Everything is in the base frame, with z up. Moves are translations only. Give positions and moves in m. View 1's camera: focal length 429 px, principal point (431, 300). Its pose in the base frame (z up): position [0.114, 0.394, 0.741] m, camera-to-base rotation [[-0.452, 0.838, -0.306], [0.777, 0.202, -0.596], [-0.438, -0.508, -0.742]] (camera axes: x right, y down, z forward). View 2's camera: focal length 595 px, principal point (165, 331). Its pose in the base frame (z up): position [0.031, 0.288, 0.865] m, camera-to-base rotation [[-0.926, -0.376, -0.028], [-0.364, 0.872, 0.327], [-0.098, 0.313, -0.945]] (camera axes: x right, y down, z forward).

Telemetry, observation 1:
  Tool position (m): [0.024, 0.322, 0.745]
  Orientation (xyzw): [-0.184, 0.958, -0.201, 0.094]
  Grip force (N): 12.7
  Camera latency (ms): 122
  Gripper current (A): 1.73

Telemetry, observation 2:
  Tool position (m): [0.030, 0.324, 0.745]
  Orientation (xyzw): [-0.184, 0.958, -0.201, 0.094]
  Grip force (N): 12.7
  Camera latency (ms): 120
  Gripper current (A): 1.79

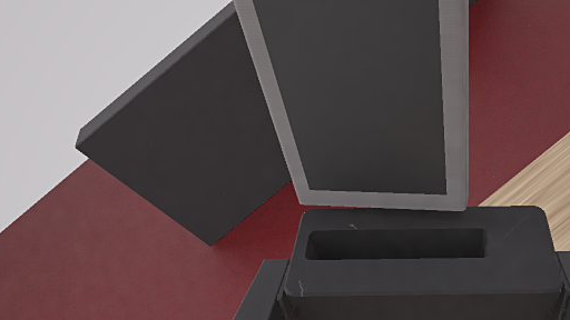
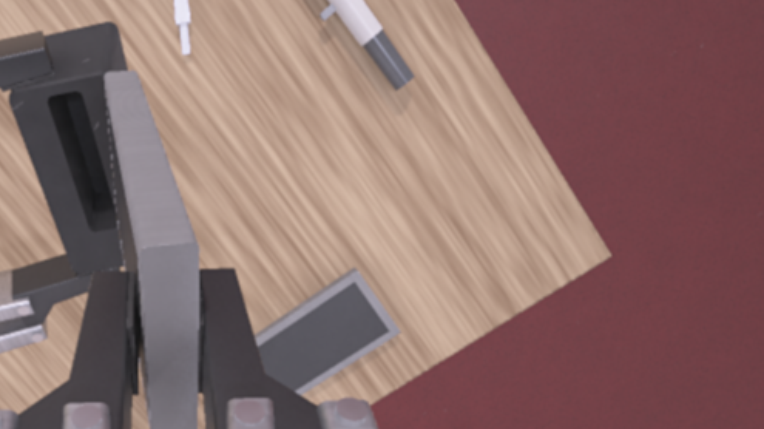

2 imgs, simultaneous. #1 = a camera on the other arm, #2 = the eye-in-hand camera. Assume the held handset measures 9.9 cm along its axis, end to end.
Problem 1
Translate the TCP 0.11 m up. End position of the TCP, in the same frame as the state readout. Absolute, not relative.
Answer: [0.030, 0.324, 0.855]

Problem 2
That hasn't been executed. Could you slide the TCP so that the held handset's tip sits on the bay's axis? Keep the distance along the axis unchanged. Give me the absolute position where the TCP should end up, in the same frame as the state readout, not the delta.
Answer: [0.040, 0.335, 0.744]

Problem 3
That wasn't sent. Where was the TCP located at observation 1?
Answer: [0.024, 0.322, 0.745]
